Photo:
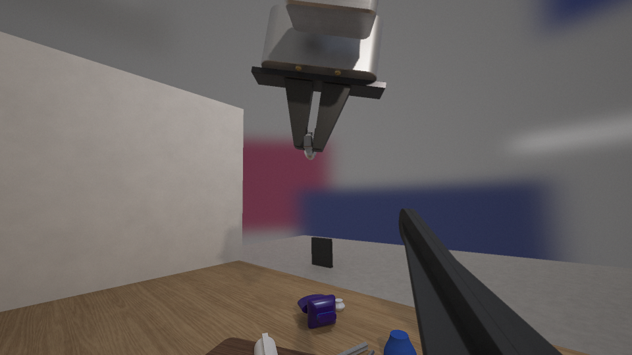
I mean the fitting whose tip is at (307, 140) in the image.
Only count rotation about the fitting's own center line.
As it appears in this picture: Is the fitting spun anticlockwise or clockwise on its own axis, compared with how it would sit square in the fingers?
Anticlockwise

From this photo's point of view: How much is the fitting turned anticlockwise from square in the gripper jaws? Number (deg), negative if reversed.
9

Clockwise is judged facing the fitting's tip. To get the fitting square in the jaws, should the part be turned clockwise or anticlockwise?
Clockwise

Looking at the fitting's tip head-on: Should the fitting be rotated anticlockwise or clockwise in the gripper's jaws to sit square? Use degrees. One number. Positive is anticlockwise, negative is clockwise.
-9
